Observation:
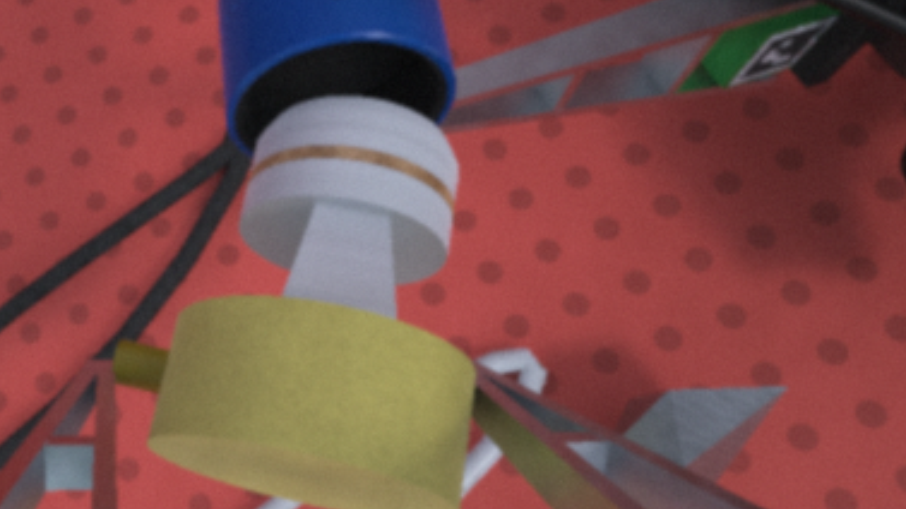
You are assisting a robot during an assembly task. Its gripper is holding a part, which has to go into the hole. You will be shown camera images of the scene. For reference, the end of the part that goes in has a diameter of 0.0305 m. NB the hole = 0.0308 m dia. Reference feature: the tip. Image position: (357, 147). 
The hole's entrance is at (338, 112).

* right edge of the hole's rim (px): (441, 93)
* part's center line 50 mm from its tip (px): (299, 463)
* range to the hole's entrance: 13.9 cm
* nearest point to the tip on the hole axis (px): (342, 140)
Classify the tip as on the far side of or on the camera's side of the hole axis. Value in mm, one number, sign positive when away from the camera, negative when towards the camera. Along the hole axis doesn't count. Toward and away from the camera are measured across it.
2.6
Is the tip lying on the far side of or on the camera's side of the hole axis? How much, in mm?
far side, 2.6 mm
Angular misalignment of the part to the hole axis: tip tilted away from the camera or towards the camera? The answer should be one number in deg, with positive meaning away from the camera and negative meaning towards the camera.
-1
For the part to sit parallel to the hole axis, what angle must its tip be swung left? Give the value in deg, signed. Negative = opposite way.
16
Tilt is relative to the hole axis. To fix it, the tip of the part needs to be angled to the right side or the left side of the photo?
It needs to be angled to the left side.
